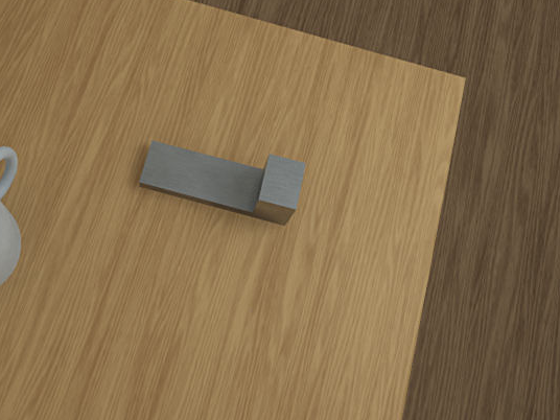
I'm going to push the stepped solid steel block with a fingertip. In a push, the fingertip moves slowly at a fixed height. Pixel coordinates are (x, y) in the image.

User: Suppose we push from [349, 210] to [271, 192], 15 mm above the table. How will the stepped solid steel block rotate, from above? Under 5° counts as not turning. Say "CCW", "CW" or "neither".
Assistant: neither
